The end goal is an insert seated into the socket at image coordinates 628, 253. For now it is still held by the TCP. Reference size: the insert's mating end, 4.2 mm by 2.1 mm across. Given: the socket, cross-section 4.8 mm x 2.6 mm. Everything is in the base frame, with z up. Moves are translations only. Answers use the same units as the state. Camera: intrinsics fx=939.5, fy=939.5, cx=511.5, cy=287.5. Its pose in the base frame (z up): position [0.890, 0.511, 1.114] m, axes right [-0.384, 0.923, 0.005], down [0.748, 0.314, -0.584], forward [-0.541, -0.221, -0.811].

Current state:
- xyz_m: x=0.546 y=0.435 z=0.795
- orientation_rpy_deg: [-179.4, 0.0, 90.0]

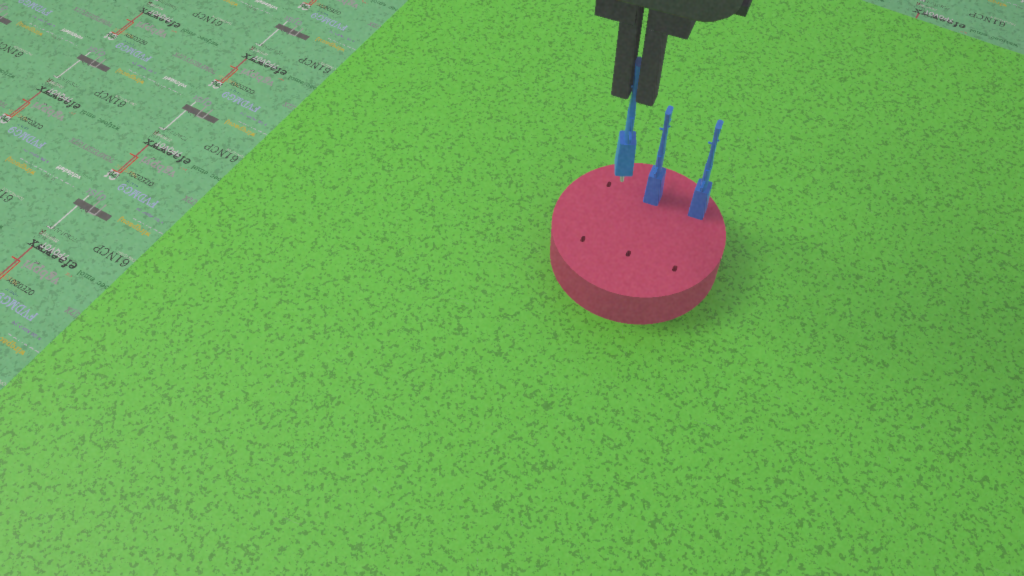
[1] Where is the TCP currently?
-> x=0.546 y=0.435 z=0.795
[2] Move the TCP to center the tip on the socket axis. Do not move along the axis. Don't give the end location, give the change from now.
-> x=0.002 y=0.011 z=0.000
